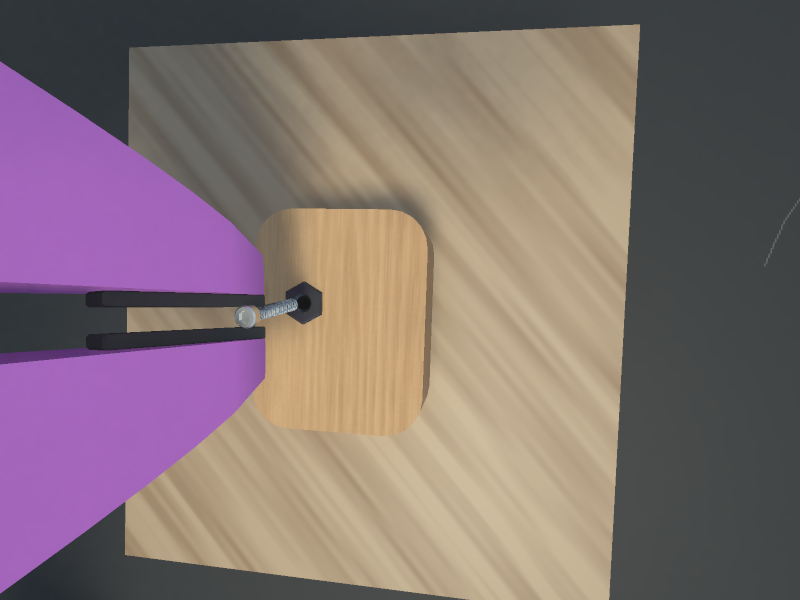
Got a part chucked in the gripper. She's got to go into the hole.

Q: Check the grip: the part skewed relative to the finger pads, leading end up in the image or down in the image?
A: up
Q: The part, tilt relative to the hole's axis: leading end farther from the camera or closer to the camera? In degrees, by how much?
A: 5° closer
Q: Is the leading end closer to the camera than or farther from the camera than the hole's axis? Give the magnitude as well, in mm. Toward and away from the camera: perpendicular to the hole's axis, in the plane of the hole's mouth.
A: 1 mm closer
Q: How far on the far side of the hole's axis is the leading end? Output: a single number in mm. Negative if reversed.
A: -1
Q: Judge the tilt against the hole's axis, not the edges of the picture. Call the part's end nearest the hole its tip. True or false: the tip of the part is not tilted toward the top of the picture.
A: False
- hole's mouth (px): (302, 303)
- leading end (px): (292, 304)
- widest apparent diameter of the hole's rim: 14 px
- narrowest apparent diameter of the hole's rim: 13 px
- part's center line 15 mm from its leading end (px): (259, 313)
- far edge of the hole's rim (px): (295, 303)
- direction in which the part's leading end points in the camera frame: [0.21, -0.13, 0.97]
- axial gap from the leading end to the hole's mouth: 8 mm
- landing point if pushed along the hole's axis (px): (304, 303)
